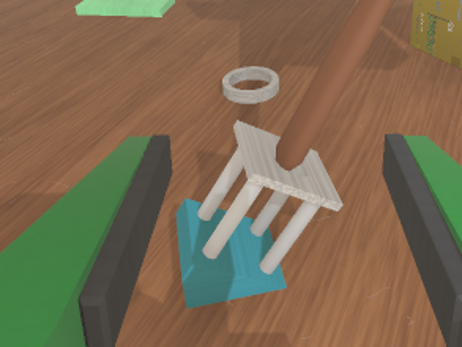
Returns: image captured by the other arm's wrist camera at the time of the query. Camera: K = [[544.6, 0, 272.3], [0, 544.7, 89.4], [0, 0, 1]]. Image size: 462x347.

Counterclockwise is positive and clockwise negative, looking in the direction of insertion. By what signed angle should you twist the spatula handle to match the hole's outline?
-17°
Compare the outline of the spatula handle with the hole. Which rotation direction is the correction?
Clockwise
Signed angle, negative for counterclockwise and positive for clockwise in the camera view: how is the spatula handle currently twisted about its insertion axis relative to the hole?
-17°
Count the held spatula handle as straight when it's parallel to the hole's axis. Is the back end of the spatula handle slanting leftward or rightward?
It slants leftward.
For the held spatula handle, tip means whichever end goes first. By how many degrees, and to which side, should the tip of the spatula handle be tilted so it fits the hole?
4° to the left
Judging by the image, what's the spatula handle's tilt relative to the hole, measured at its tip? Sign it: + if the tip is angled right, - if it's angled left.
4°
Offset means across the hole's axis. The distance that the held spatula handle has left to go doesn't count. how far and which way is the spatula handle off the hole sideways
3 mm left
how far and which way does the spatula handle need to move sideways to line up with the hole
3 mm right
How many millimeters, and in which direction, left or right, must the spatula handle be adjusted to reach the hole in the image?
3 mm, right
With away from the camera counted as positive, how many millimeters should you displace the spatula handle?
6 mm
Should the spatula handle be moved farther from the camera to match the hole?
Yes
